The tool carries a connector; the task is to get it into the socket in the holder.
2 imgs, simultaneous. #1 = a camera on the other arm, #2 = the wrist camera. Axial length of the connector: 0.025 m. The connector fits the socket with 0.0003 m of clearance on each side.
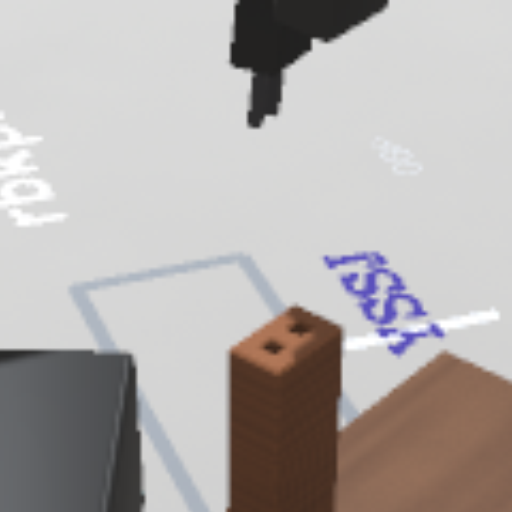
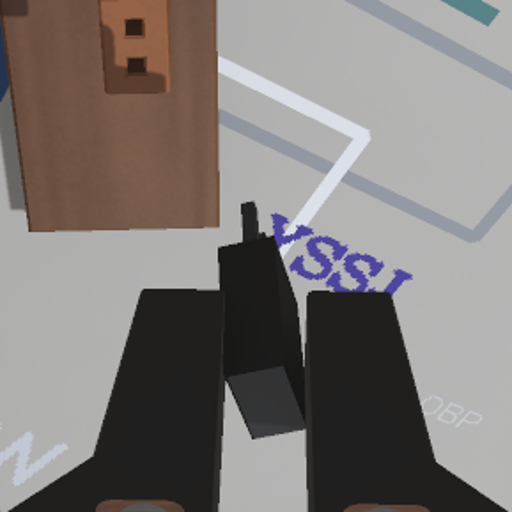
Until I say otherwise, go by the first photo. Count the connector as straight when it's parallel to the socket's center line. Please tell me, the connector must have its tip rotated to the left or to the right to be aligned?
To the right.
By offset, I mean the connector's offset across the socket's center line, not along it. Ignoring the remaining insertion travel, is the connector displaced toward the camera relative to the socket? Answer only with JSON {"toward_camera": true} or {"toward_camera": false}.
{"toward_camera": false}
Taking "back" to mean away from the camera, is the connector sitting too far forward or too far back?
too far back
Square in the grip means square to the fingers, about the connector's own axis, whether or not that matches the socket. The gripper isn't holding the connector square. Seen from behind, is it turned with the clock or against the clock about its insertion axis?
It's turned against the clock.
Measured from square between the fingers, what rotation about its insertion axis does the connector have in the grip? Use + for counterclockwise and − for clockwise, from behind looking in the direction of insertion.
14°
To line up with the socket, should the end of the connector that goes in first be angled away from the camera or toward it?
away
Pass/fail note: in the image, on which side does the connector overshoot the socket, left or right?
Left
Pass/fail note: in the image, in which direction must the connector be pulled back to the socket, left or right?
Right
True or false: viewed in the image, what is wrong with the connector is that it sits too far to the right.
False
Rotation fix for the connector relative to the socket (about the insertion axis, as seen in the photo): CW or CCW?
CW
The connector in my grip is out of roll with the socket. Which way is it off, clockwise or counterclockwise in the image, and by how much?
Counterclockwise, by 15°.
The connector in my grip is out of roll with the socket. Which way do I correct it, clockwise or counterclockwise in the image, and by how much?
Clockwise, by 15°.
